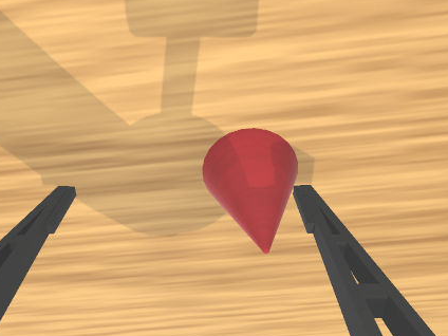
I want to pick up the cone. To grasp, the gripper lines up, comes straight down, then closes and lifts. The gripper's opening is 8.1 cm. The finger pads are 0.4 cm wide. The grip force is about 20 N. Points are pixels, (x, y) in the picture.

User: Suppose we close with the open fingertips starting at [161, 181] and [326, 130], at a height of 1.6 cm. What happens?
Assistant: A finger catches its edge, and pushes it aside.
